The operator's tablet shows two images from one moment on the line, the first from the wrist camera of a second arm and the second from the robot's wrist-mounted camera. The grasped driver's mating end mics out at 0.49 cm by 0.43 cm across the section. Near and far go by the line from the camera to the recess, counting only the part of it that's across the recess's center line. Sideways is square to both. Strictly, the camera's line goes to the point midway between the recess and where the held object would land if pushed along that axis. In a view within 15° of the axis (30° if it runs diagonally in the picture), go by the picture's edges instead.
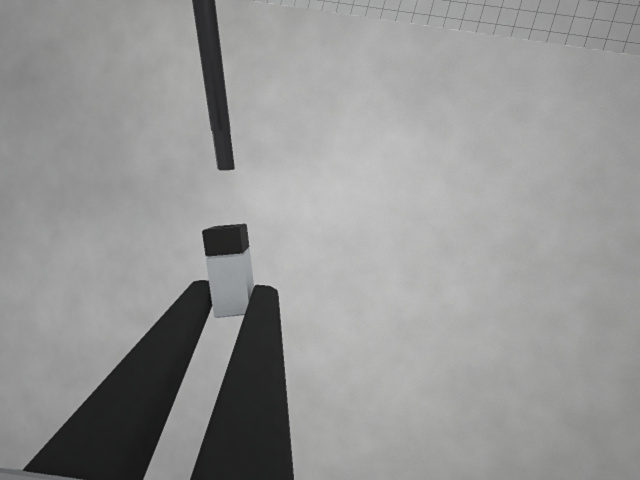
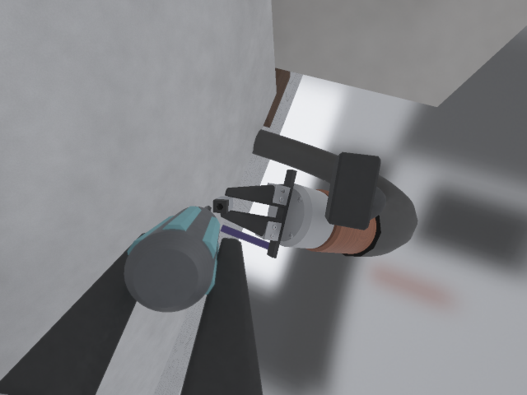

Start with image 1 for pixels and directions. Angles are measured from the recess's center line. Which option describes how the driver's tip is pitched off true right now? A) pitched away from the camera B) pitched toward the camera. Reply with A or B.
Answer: A

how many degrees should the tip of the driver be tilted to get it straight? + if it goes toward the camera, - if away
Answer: +13°

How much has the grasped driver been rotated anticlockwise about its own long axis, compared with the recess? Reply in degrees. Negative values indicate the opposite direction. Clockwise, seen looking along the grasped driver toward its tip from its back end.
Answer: 22

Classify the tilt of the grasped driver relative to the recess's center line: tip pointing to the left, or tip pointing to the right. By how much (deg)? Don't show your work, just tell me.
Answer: right, 1°

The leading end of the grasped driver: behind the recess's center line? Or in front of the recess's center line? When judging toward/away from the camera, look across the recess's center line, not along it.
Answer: behind

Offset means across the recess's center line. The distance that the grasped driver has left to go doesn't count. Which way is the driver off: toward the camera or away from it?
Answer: Away from the camera, 3 mm.

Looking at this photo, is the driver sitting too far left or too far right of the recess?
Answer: It's sitting too far right.

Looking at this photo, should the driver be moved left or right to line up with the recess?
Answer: It should be moved left.

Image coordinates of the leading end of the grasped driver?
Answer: (226, 169)

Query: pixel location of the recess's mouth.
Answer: (225, 226)

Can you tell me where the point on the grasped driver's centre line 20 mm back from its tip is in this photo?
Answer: (215, 87)

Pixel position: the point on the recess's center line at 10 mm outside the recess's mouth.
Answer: (221, 189)

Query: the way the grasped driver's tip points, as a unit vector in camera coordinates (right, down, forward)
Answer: [0.01, 0.93, 0.37]

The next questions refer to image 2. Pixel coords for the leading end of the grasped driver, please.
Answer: (208, 208)

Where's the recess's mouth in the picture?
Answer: (219, 206)

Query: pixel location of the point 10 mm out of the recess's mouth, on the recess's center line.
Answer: (215, 209)

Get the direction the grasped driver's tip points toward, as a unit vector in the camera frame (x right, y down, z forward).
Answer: [-0.16, -0.10, 0.98]

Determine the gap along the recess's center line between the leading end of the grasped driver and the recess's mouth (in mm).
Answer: 15 mm

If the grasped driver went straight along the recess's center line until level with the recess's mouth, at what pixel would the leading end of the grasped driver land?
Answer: (214, 205)

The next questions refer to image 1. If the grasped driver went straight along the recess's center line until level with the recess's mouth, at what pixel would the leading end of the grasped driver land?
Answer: (233, 224)
